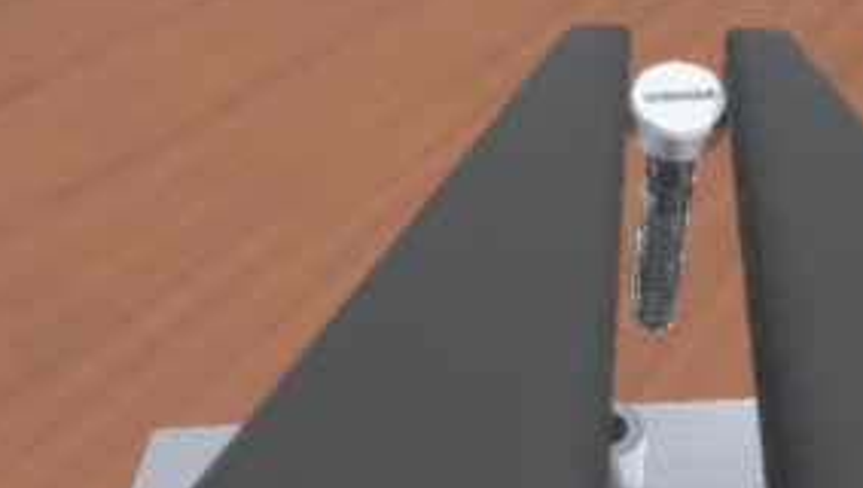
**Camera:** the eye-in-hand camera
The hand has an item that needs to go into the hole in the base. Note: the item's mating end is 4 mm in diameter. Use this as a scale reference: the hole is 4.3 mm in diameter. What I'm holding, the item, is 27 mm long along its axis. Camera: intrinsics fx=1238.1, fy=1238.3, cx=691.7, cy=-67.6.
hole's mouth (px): (604, 428)
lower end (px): (652, 313)
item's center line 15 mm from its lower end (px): (665, 203)
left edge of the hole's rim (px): (579, 427)
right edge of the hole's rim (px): (628, 429)
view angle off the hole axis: 47°
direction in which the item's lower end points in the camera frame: [-0.09, 0.77, 0.63]
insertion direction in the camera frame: [-0.05, 0.93, 0.36]
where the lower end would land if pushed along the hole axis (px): (647, 414)
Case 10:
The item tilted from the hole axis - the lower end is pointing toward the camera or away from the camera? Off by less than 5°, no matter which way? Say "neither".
away
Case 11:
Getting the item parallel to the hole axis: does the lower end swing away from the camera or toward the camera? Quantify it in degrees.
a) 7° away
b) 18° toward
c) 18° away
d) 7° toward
b
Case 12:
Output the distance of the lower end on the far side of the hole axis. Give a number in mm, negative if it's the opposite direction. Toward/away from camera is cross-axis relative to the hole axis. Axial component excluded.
1.9
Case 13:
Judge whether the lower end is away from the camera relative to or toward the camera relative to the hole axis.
away
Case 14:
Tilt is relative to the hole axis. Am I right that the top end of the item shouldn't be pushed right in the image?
Yes
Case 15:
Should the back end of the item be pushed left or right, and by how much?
Left, 2°
